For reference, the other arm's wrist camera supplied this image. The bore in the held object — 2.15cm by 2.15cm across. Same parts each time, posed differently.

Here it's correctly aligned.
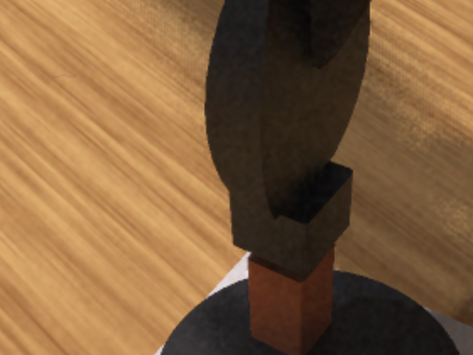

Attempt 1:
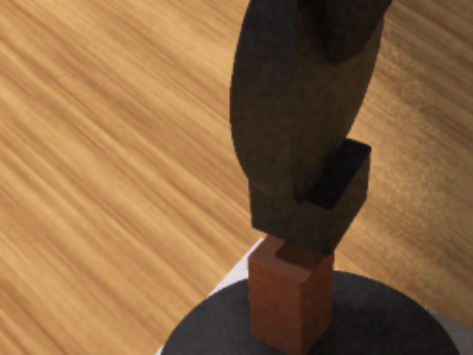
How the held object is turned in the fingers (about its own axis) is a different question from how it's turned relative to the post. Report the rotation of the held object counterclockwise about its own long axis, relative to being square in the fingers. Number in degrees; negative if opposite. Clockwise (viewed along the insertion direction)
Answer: 22
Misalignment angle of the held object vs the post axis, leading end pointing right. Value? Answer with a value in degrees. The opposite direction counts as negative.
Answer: 1
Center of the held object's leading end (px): (309, 211)
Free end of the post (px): (291, 251)
